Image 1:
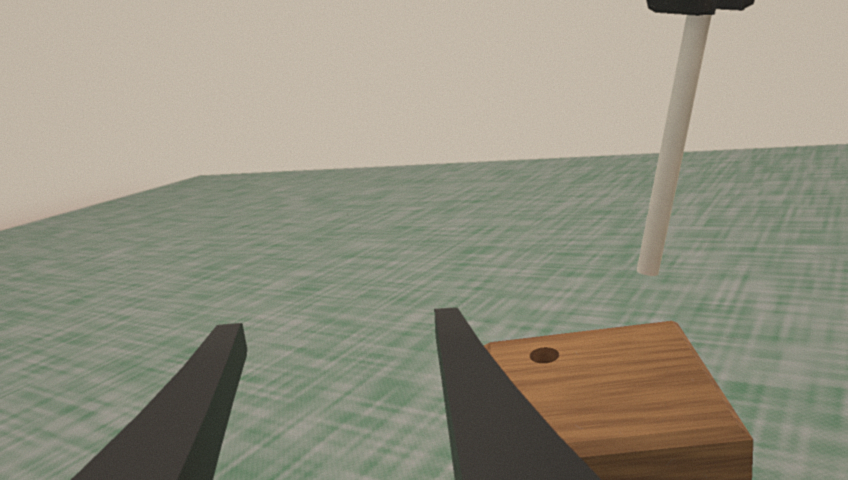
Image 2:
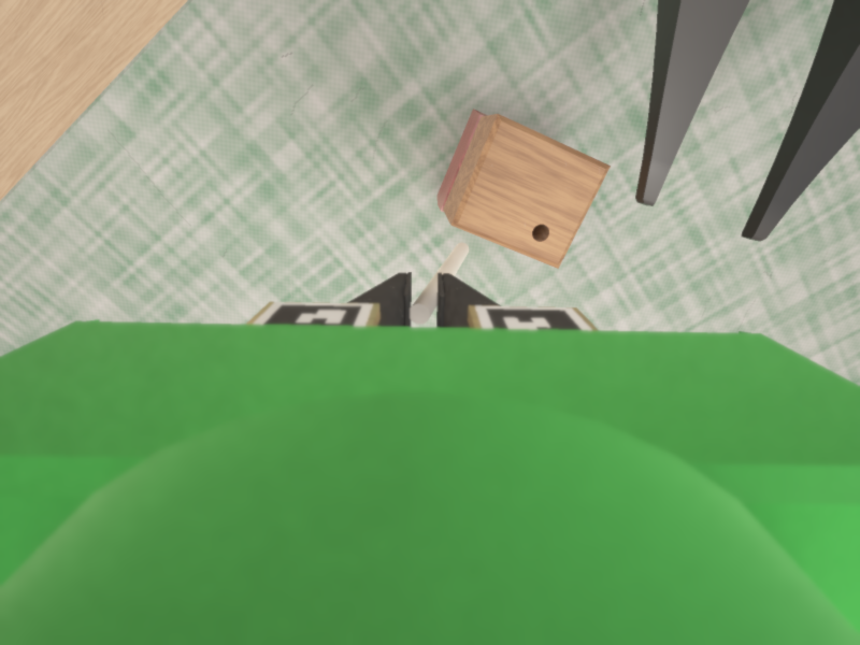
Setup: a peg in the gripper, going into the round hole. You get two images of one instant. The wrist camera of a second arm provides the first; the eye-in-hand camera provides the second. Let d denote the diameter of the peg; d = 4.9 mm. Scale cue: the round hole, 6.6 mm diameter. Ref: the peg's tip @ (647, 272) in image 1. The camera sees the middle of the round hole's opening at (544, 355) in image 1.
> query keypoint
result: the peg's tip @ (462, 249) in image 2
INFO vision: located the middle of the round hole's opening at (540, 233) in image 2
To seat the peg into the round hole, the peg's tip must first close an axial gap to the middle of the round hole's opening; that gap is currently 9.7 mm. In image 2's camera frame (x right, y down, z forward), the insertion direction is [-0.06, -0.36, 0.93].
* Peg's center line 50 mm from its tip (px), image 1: (691, 51)
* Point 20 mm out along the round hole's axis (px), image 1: (536, 274)
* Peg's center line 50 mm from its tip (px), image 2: (434, 291)
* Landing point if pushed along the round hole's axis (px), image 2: (459, 243)
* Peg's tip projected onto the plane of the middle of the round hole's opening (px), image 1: (648, 308)
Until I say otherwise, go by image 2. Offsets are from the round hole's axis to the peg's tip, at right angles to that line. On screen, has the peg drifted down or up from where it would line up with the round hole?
Down
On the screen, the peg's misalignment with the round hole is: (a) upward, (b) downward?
(b) downward
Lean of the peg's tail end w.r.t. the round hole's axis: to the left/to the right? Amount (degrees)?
Left, 14.8 deg
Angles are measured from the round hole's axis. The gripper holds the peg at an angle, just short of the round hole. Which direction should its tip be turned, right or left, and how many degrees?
Left, 14.8 degrees
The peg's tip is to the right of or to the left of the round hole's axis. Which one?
Left
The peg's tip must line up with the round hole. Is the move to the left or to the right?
Right
